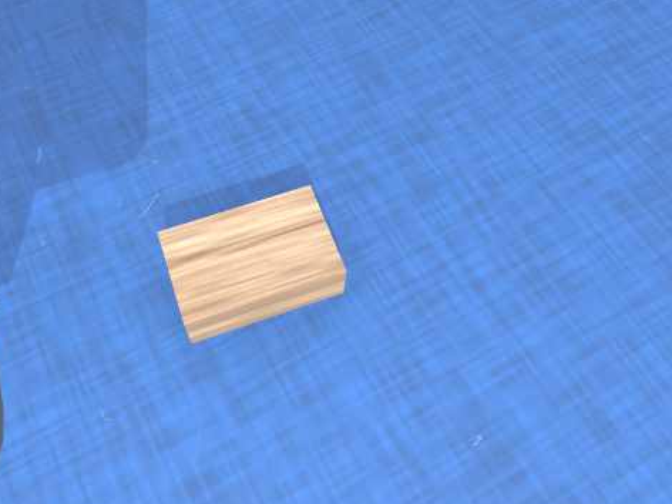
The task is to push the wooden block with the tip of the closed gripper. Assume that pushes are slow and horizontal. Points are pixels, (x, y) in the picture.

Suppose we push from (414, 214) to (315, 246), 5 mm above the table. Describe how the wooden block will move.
It slides along with almost no turn.
